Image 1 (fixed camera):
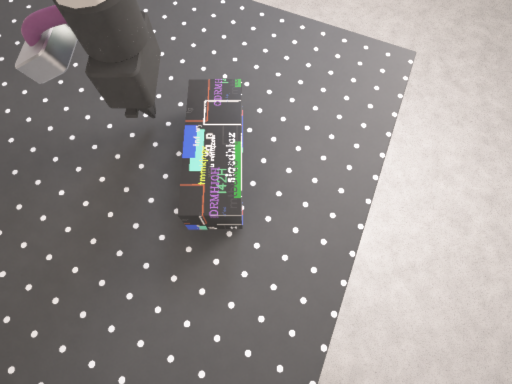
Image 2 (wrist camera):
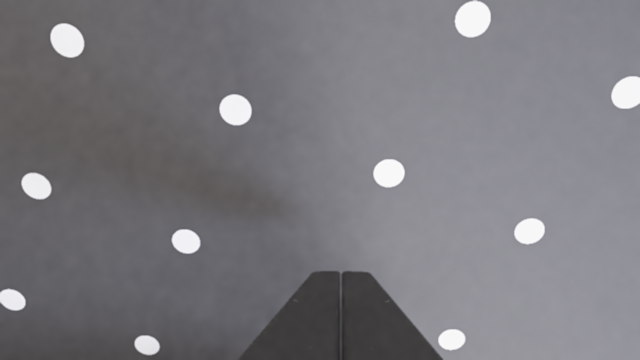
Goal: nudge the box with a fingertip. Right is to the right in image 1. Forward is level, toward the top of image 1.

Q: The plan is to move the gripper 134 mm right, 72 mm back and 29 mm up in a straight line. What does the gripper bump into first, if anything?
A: The box
